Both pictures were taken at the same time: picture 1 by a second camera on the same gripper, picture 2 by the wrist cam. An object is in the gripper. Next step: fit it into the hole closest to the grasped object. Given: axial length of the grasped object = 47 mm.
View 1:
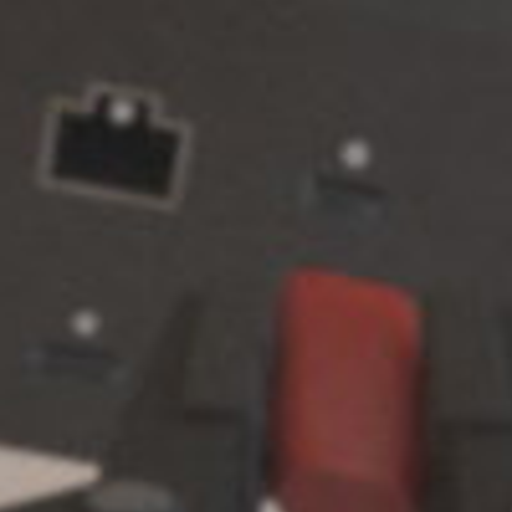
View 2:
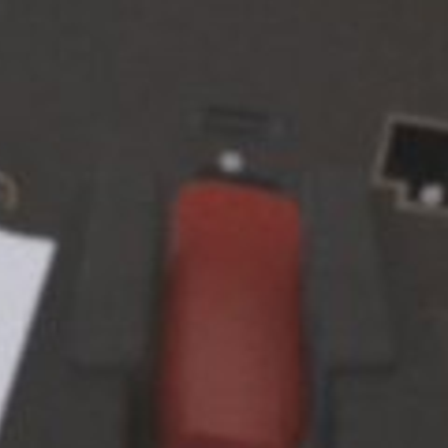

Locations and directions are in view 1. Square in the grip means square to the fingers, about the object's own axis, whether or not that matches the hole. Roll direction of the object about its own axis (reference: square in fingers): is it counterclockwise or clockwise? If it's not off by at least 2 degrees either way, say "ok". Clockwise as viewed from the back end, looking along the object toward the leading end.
clockwise
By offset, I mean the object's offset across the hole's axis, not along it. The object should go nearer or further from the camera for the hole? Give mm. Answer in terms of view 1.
Nearer, 2 mm.
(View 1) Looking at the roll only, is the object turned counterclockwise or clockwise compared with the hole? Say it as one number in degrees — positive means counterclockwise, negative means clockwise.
-3
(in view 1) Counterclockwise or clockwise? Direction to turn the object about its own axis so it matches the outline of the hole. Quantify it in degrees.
3 degrees counterclockwise
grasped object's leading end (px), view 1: x=343, y=285
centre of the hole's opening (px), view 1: x=346, y=198
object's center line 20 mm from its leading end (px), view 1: x=344, y=366
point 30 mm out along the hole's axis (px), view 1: x=347, y=300
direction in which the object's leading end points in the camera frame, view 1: [0.10, -0.35, 0.93]
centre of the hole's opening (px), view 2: x=238, y=124
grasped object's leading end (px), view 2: x=237, y=182
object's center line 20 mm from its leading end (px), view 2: x=234, y=282
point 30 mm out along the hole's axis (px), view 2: x=233, y=253
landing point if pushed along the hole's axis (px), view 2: x=240, y=105
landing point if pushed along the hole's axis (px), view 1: x=343, y=220
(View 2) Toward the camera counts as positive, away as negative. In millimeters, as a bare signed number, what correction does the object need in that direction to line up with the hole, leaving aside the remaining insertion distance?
-2
